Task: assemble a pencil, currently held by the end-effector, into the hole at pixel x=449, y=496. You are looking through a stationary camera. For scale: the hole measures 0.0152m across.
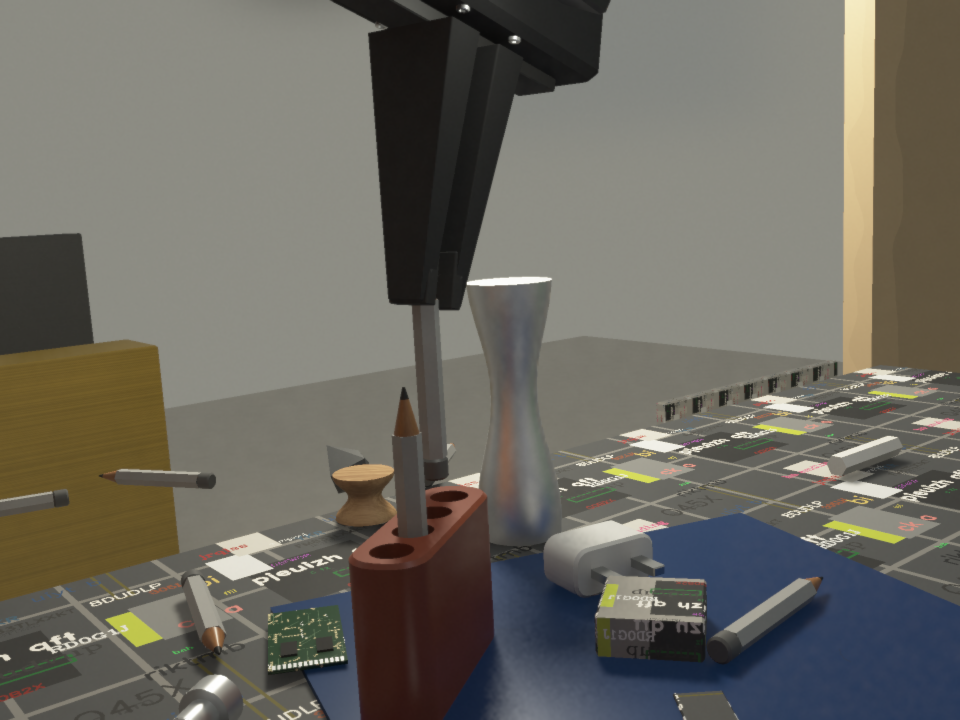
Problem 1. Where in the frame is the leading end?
[435, 477]
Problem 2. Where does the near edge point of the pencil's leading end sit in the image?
[435, 480]
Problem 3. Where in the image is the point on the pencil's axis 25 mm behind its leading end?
[432, 417]
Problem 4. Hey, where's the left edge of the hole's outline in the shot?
[430, 497]
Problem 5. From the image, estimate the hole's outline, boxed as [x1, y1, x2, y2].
[430, 490, 468, 502]
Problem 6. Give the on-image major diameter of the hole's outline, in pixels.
39
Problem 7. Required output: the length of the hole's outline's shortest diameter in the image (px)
11
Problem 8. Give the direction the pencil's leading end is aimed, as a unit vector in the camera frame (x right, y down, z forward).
[0.05, 0.98, 0.17]
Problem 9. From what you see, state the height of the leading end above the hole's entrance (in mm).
5
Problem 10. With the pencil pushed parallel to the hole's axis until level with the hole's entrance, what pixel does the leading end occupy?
[436, 491]
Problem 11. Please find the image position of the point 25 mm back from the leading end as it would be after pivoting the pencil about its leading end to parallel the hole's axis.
[432, 417]
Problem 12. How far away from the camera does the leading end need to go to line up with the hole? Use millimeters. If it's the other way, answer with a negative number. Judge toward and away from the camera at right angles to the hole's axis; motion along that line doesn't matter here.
-8
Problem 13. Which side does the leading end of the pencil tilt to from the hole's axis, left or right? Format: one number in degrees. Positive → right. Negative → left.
0
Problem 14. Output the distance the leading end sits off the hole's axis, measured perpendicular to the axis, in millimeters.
10
